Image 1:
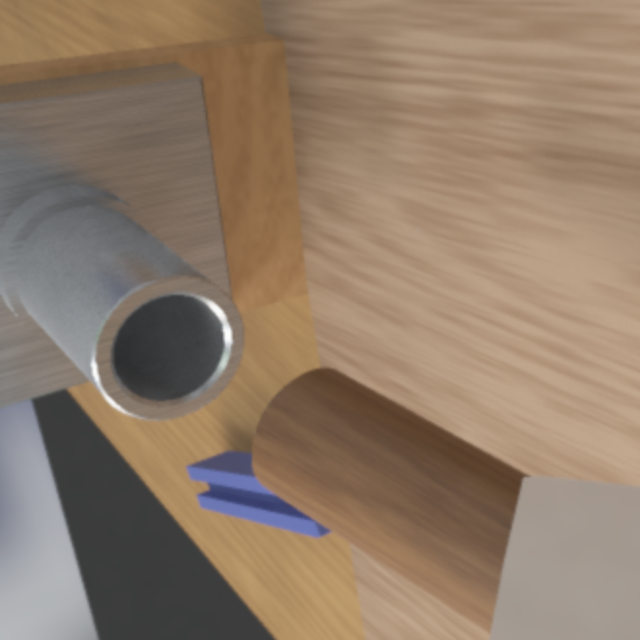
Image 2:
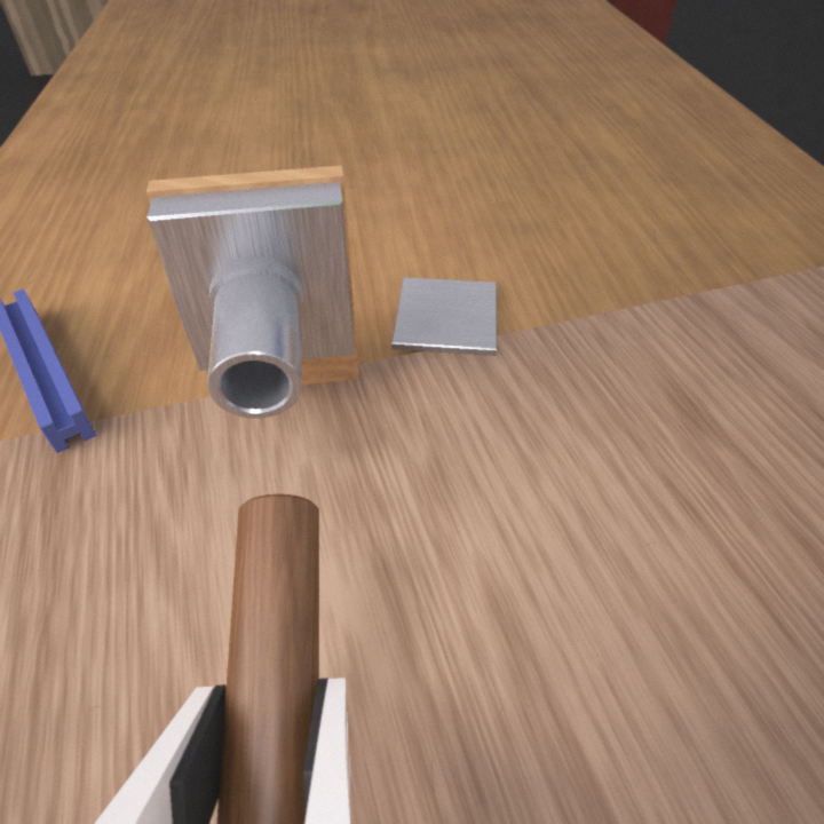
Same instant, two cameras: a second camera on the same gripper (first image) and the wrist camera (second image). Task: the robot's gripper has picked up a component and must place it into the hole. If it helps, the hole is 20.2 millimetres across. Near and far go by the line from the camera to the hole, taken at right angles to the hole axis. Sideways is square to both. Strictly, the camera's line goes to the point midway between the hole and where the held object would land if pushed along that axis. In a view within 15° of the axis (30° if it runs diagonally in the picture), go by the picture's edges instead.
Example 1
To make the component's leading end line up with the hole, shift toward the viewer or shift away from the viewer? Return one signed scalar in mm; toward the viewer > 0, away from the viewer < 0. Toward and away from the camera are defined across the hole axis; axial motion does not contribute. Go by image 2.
0.0

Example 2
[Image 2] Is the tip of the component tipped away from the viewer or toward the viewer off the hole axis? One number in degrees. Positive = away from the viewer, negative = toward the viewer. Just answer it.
-14

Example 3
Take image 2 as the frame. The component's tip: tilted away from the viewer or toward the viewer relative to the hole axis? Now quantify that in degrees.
Toward, 14°

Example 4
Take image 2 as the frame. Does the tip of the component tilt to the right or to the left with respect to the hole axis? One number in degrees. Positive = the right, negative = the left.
2

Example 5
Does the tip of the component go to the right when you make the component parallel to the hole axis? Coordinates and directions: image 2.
No

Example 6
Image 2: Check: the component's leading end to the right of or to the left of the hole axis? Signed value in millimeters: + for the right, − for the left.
6.3

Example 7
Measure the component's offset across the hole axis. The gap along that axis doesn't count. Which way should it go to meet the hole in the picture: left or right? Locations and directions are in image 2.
Left

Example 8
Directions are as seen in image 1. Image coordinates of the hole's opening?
[173, 350]

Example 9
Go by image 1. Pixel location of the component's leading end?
[299, 427]

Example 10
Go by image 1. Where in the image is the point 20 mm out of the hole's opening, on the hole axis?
[225, 399]

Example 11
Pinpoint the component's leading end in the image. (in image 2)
[279, 507]

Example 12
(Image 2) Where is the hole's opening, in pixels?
[255, 387]

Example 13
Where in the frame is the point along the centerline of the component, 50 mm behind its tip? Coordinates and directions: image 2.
[271, 732]

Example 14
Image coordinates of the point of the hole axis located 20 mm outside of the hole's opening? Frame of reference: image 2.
[254, 438]

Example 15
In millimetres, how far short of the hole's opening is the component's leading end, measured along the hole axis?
42.7 mm

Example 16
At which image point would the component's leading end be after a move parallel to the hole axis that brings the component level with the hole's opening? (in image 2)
[277, 388]

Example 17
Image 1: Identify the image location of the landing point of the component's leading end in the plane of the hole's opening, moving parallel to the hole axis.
[173, 317]

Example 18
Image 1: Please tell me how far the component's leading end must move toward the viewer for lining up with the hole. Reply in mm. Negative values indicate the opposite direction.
-4.6

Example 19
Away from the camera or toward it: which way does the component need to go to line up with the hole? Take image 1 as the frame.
away
